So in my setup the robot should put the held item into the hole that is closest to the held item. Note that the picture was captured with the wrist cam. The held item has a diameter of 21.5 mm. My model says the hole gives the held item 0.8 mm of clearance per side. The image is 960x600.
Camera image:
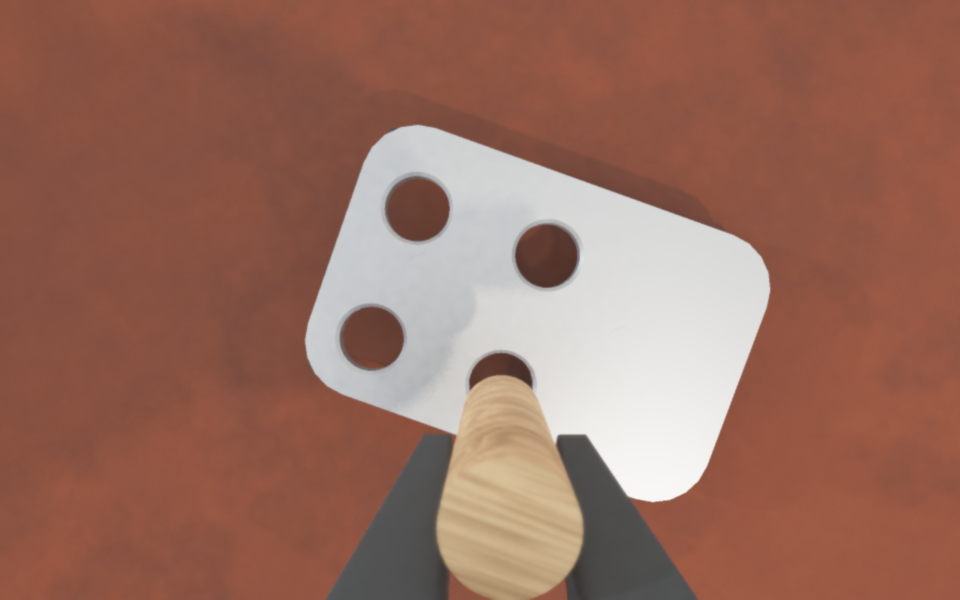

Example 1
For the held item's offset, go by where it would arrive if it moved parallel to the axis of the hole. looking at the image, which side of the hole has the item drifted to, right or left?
left
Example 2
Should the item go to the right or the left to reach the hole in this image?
The right
